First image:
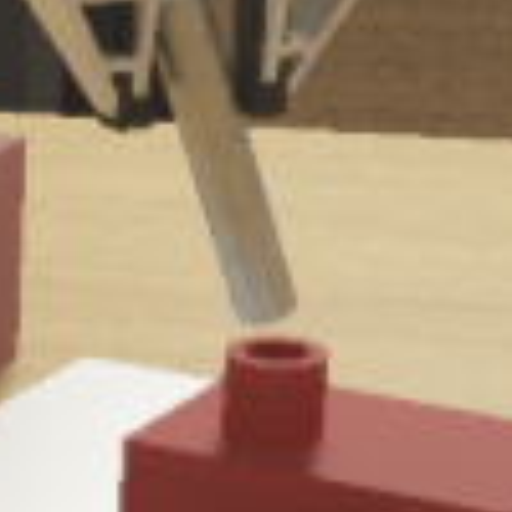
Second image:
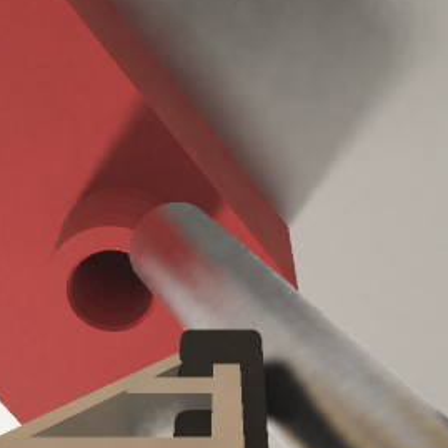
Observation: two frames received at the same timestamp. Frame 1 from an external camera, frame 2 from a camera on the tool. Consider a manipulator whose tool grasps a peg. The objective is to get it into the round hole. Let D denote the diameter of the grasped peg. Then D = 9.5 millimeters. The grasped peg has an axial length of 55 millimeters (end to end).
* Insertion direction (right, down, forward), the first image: [0.02, 0.92, 0.39]
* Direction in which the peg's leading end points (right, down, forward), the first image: [0.36, 0.80, 0.49]
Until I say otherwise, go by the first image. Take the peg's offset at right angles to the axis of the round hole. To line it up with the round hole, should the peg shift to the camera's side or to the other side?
the other side
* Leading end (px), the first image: [267, 309]
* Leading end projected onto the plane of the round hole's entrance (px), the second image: [177, 211]
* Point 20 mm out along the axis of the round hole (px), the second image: [93, 374]
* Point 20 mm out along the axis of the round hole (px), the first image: [285, 225]
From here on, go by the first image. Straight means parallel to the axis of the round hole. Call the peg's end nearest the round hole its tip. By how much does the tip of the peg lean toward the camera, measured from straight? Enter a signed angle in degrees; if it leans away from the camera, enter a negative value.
-12.3°
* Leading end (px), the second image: [173, 246]
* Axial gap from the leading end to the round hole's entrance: 10.4 mm
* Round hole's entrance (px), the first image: [277, 350]
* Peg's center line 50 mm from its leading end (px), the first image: [178, 16]
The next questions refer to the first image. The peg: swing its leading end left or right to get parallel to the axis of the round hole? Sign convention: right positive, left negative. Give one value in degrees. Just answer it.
-17.6
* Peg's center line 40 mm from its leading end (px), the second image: [355, 426]
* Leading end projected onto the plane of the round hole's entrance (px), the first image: [262, 375]
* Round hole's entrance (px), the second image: [112, 290]
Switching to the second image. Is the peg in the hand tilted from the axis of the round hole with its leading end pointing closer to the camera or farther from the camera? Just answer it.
Farther
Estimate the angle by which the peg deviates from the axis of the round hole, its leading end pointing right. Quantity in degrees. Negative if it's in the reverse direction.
-20.6
